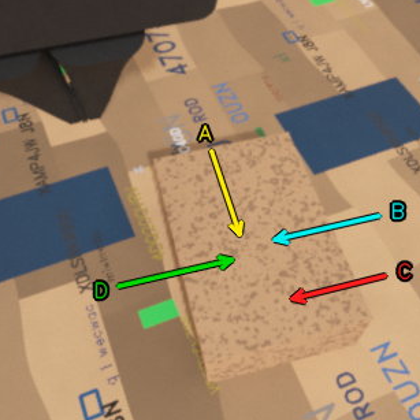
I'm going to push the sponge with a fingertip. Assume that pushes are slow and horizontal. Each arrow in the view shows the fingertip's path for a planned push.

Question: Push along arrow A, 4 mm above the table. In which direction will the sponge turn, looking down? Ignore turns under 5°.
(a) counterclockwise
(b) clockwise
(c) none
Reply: c
